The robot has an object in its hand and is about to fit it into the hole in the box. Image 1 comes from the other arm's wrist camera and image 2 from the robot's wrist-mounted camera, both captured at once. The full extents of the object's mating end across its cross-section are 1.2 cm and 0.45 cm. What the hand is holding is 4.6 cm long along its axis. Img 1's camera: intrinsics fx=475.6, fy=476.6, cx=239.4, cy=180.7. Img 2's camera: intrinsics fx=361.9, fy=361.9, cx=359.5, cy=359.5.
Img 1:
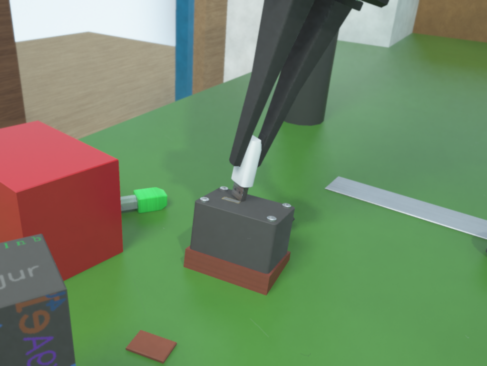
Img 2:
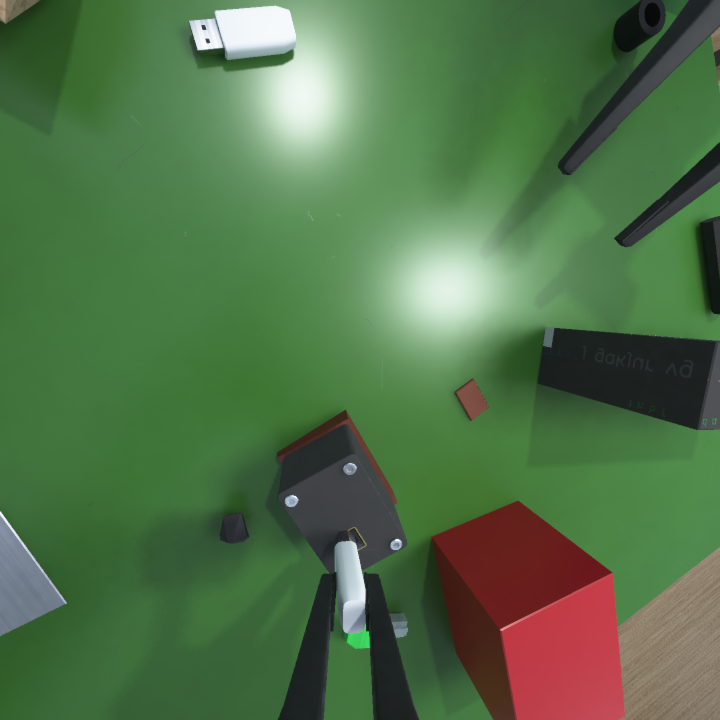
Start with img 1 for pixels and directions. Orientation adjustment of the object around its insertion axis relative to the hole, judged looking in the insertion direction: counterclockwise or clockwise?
counterclockwise
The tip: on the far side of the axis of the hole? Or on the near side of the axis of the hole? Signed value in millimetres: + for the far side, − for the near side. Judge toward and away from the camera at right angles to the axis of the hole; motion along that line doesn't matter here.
4
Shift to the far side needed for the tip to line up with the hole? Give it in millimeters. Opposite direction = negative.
-4
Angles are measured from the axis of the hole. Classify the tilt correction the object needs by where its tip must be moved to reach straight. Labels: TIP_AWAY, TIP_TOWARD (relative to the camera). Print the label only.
TIP_TOWARD
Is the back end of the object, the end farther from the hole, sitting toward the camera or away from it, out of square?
Toward the camera
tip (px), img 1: (238, 197)
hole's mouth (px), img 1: (231, 200)
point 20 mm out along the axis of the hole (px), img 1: (235, 173)
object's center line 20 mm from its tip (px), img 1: (244, 172)
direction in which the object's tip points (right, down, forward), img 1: [-0.21, 0.90, 0.39]
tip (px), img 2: (343, 541)
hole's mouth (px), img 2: (355, 538)
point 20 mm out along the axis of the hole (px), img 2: (361, 570)
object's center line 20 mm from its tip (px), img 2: (347, 569)
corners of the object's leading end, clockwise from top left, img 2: (338, 530), (347, 530), (347, 553), (338, 553)
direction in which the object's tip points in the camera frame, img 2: [-0.13, -0.10, 0.99]
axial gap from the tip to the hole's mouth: 1 mm
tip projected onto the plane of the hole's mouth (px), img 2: (342, 540)
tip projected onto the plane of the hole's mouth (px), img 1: (238, 198)
